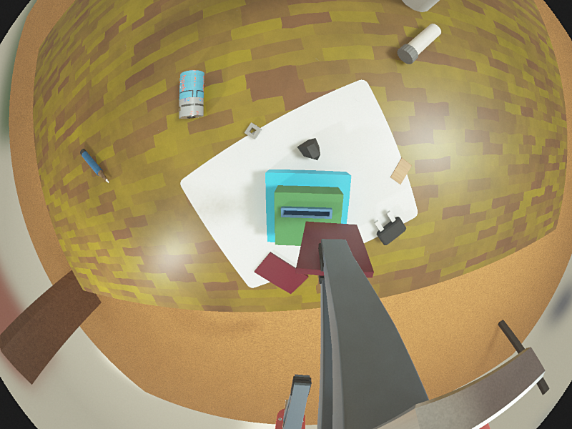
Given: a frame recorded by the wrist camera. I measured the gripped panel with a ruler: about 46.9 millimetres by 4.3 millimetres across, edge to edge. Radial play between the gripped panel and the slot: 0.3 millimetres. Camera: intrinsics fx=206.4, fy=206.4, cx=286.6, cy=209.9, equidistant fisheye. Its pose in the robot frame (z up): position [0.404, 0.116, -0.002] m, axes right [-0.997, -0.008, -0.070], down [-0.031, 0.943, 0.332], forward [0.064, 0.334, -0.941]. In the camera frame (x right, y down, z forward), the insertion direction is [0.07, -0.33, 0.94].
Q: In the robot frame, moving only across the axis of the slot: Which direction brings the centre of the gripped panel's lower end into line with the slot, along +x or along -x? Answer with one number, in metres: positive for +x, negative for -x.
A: 0.0221
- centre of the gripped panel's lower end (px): (331, 225)

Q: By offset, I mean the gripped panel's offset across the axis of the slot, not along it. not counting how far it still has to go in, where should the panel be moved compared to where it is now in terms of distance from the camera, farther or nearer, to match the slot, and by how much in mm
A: nearer, 5.8 mm

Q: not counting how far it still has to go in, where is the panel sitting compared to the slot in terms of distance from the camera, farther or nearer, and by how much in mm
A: farther, 5.8 mm
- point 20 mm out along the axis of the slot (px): (306, 220)
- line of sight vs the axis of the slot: 20°
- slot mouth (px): (306, 213)

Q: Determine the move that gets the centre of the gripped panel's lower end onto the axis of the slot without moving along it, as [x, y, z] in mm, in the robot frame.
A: [22.1, -0.6, 0.0]
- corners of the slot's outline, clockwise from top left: (283, 210), (329, 211), (329, 216), (283, 214)

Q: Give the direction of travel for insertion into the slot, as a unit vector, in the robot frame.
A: [0.00, 0.00, -1.00]

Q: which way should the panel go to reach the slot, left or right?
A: left

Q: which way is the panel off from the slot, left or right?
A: right

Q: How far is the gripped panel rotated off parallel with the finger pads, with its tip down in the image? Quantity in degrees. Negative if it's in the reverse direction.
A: 2

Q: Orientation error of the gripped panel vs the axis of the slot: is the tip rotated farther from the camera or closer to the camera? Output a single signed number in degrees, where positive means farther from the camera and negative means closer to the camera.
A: 1

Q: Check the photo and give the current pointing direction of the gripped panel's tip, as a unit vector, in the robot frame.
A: [-0.09, 0.00, -1.00]
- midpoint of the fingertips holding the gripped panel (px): (332, 252)
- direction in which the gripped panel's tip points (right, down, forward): [0.16, -0.33, 0.93]
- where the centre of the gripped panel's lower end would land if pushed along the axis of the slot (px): (328, 214)
